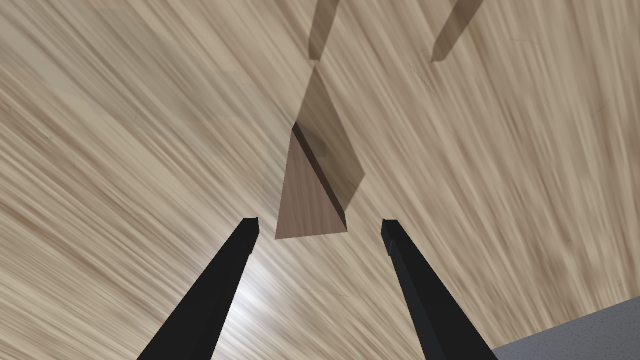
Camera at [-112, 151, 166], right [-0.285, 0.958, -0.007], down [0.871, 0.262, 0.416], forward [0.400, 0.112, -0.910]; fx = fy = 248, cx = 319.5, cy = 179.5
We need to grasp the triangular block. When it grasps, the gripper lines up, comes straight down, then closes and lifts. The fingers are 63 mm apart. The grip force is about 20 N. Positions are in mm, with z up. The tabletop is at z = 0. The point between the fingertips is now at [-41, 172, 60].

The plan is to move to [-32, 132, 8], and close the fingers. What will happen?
A finger hits the triangular block on the way in.

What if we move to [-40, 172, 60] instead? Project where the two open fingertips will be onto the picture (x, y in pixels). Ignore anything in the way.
[258, 225] and [380, 227]

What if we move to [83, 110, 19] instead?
[168, 296] and [244, 297]
